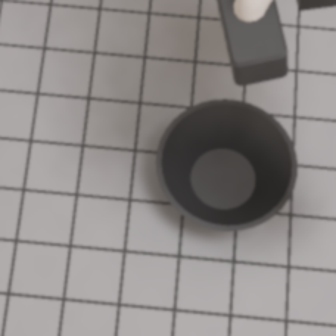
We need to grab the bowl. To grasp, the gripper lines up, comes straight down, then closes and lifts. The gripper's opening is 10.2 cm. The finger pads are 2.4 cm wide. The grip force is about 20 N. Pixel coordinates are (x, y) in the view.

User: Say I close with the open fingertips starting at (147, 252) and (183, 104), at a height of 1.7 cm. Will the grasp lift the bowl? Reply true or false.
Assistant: false
